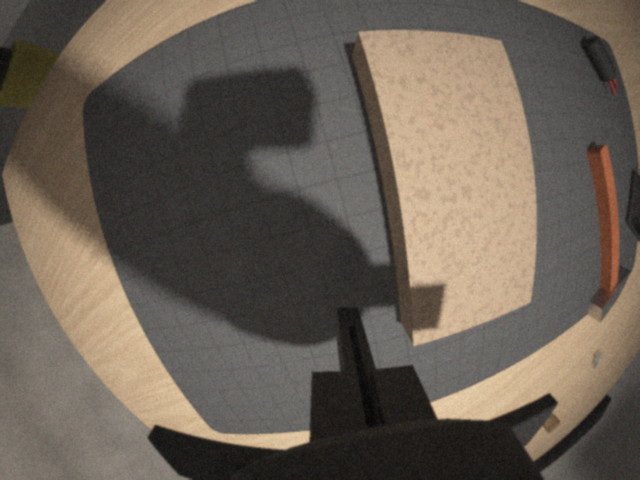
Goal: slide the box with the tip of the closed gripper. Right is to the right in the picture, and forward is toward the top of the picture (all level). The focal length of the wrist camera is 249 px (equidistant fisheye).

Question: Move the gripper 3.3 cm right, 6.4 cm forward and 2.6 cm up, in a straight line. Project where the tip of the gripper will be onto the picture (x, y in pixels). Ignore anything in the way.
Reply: (447, 199)

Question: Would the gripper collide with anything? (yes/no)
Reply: no

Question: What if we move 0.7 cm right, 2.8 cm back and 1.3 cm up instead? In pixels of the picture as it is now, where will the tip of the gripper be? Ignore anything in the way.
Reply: (359, 377)

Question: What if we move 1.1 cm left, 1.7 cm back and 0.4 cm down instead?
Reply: (324, 343)
